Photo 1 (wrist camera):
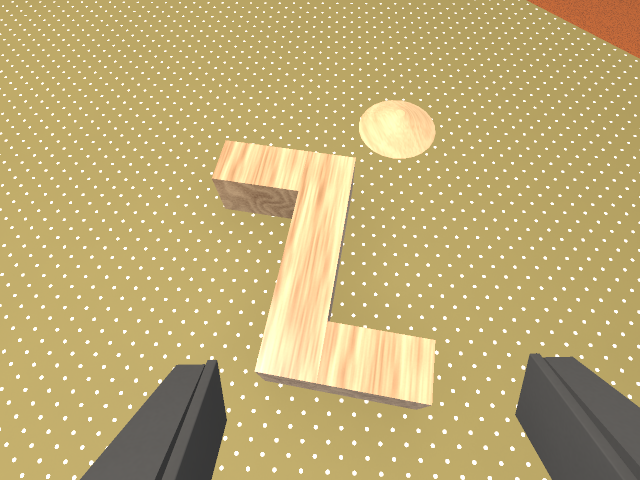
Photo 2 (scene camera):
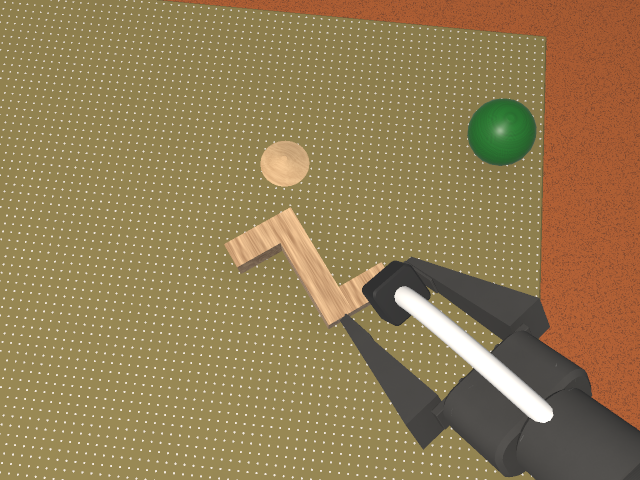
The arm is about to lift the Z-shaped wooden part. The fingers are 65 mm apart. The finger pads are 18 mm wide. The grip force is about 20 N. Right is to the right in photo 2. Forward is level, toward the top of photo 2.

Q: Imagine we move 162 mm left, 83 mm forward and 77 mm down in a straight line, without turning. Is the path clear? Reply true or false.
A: true
